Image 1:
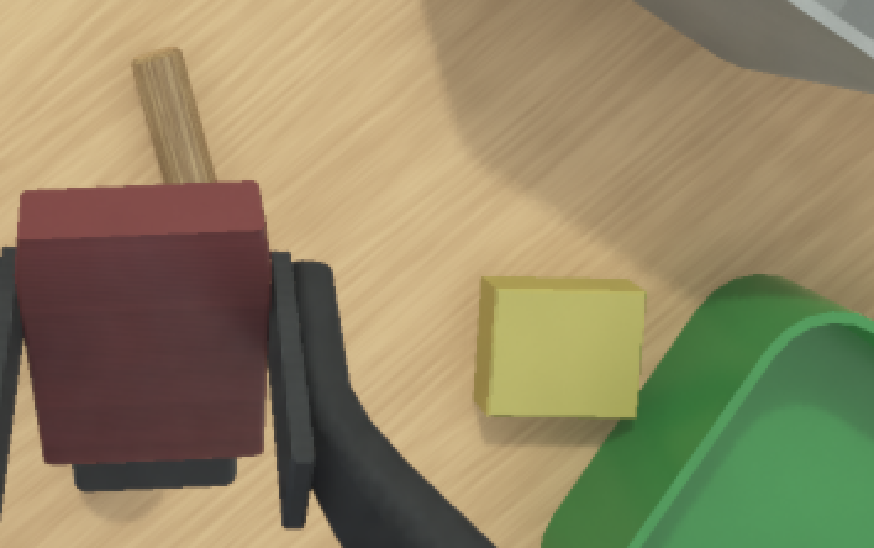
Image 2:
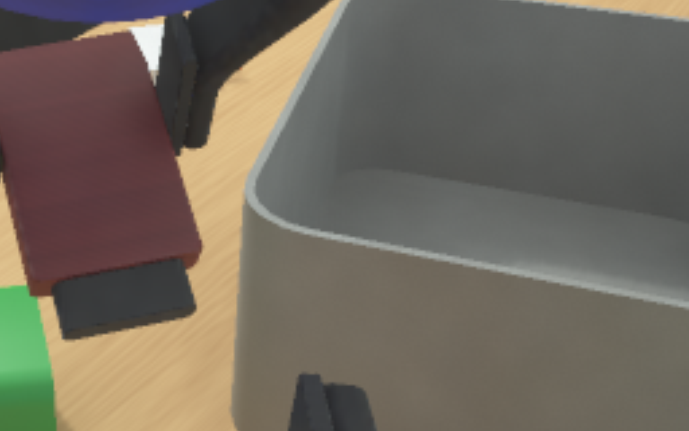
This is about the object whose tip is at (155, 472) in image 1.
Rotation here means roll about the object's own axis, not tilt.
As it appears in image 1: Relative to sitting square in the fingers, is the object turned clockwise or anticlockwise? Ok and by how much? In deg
anticlockwise, 2°
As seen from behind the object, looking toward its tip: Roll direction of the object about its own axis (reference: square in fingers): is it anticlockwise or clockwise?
anticlockwise
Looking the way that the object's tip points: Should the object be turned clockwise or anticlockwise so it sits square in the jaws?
clockwise
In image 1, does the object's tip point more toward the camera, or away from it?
away
